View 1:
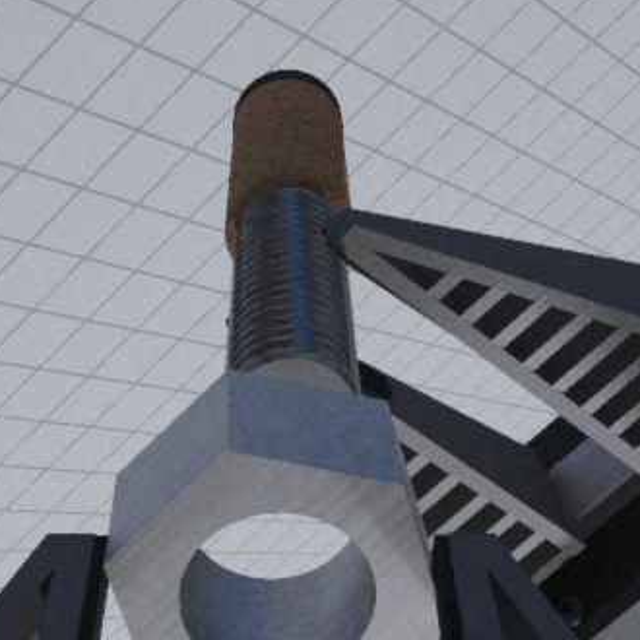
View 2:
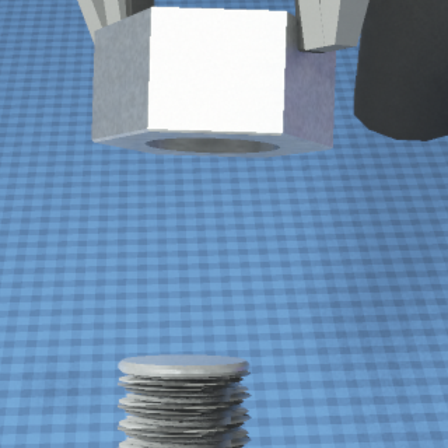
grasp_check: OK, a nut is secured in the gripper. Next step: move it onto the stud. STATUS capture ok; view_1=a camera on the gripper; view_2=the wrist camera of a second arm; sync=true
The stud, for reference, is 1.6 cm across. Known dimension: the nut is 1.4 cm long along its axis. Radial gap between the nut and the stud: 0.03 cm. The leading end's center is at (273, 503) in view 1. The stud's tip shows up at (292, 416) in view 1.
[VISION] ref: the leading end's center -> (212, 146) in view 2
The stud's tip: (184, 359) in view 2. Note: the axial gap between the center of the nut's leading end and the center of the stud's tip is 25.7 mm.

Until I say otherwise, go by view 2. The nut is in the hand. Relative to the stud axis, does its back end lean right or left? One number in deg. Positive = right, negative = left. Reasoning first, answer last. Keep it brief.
Leading end at (212, 146)
10 mm back along its center line: (214, 64)
If it were straight, that would be at (212, 64)
The difference has a component of 2.4 px right
At about 8.17 px/mm, that's 2.4 / 8.17 = 0.3 mm
Its back end leans asin(0.3 / 10) = 2° that way, so its leading end points left
Final answer: 2
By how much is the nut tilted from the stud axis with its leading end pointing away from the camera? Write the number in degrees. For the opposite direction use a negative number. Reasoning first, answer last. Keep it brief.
If it were straight, the nut would be seen about 97° from end-on
It's seen about 96° from end-on
Its back end leans 97 - 96 = 1° toward the camera, so its leading end points away from the camera
Final answer: 1
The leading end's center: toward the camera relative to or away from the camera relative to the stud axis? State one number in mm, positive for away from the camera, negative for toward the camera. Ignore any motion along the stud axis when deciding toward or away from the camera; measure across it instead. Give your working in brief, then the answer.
View 2: leading end at (212, 146), stud at (184, 359)
View 1: leading end at (273, 503), stud at (292, 416)
Let g be the gap along the axis, d the offset away from view 2's camera, and s the offset to the right in view 2
s ≈ 3.3 mm
In view 2 it looks 26.1 mm out along the axis: 1.0 g + 0.09 d = 26.1
In view 1 it looks -1.9 mm across the axis (right is positive): -0.7 d + 0.72 s = -1.9
Solving: g = 25.6 mm, d = 6.1 mm
Final answer: 6.1
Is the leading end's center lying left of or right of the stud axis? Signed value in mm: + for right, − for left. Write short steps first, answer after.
Leading end at (212, 146), stud at (184, 359)
Gap along the axis ≈ 25.7 mm
Pushed straight on, it lands at (211, 355)
Its miss has a component of 27.6 px right
Scale that way ≈ 8.35 px/mm
Offset = 27.6 / 8.35 = 3.3 mm
Final answer: 3.3
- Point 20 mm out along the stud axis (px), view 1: (294, 526)
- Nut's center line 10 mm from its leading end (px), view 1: (276, 571)
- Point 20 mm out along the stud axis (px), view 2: (184, 188)
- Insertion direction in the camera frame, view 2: [0.00, 1.00, 0.01]
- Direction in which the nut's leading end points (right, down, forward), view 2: [-0.03, 1.00, 0.02]
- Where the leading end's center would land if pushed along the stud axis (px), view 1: (274, 363)
